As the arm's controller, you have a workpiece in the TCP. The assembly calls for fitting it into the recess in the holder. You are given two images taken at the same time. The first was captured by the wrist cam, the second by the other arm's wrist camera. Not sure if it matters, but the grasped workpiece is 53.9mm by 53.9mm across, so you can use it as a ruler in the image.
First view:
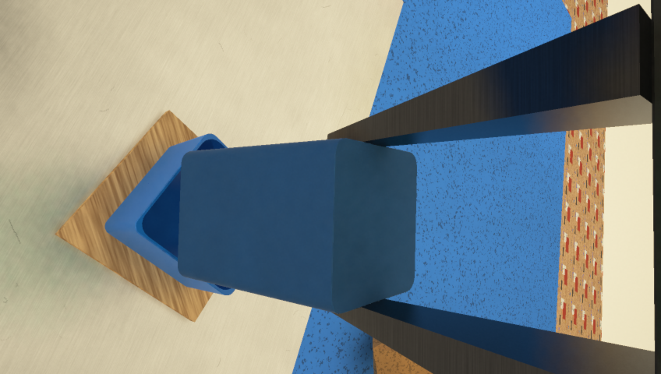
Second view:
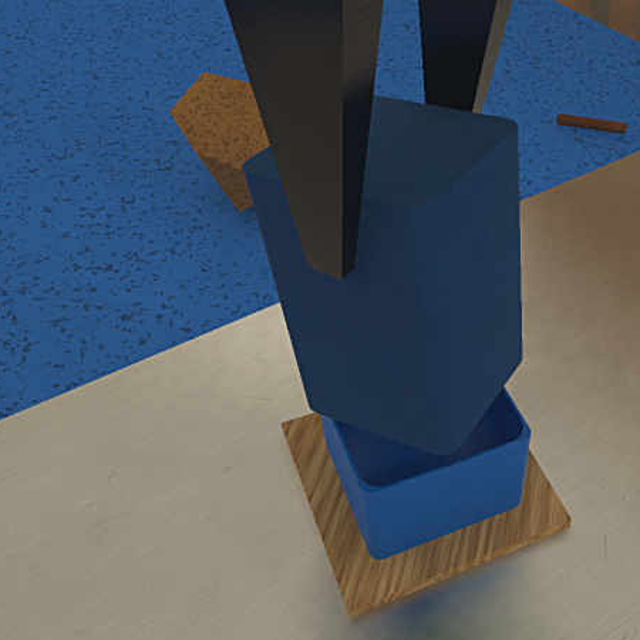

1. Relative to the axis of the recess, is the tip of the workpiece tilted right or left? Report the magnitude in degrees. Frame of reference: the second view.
right, 4.6°
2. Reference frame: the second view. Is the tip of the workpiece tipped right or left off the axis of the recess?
right
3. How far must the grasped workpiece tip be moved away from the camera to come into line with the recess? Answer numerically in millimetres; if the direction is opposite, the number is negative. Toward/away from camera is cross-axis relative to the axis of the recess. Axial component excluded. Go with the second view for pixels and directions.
0
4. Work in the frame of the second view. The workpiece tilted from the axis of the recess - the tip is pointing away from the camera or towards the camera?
towards
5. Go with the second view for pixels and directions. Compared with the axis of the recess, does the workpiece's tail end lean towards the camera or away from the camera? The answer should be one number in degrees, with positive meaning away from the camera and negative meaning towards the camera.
+7.8
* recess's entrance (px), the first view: (219, 214)
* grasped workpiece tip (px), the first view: (231, 213)
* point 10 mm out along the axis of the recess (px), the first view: (230, 213)
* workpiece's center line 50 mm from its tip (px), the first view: (312, 218)
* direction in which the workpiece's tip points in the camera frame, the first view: [-0.79, 0.00, 0.62]
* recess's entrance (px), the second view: (419, 399)
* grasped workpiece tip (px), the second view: (419, 379)
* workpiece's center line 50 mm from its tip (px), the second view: (400, 247)
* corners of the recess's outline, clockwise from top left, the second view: (313, 366), (462, 323), (530, 434), (366, 493)
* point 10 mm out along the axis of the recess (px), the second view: (418, 380)
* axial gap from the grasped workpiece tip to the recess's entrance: 11 mm
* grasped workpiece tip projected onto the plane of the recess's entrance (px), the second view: (419, 400)
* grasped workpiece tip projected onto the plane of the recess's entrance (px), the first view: (219, 213)
